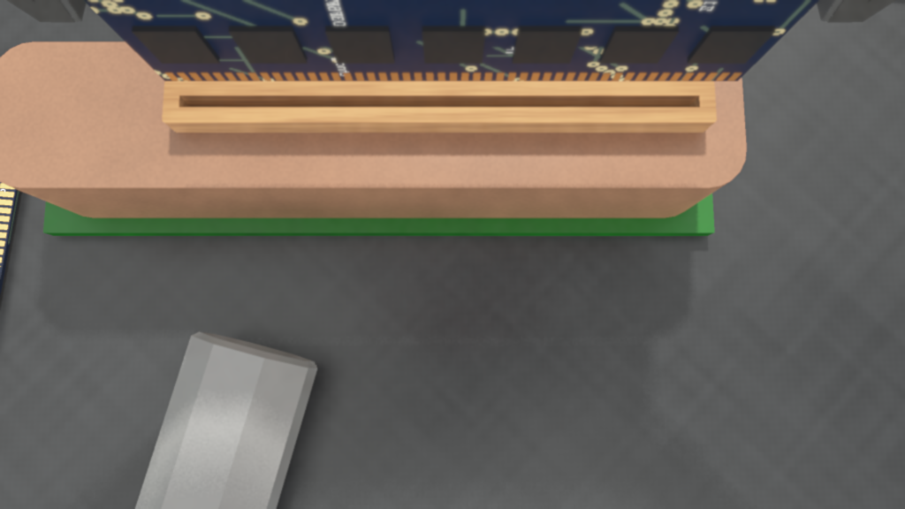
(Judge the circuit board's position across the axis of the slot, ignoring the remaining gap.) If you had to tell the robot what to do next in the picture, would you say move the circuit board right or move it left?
I'd say move it left.

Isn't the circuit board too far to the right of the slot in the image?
Yes

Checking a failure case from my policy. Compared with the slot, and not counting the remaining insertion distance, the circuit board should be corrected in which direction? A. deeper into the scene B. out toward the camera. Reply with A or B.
A

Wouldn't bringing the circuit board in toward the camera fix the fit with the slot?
No
